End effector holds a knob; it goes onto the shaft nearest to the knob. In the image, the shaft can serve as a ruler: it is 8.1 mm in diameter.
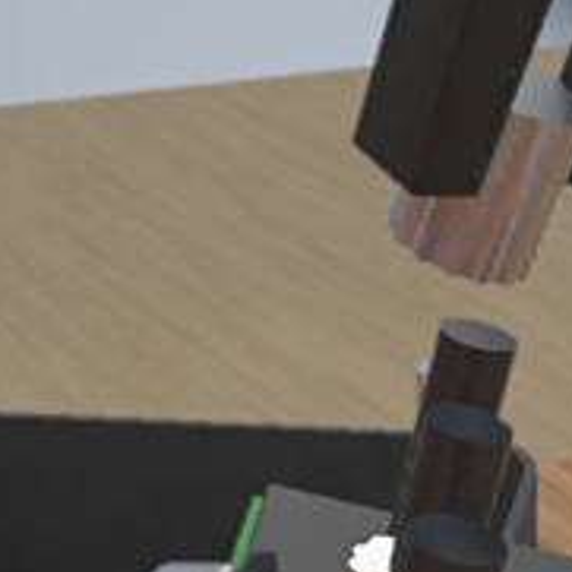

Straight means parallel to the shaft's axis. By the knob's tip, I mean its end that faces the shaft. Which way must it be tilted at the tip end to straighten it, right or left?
right
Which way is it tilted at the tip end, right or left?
left
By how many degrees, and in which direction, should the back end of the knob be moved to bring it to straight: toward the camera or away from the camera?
6°, away from the camera
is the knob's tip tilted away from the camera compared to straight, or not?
yes
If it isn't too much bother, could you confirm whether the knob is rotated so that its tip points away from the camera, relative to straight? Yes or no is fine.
Yes
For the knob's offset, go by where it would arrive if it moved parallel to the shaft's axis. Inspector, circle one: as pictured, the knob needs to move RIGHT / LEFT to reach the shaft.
Right
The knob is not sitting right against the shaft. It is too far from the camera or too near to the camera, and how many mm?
Too near to the camera, by 2 mm.
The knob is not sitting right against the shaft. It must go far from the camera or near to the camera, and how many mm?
Far from the camera, by 2 mm.
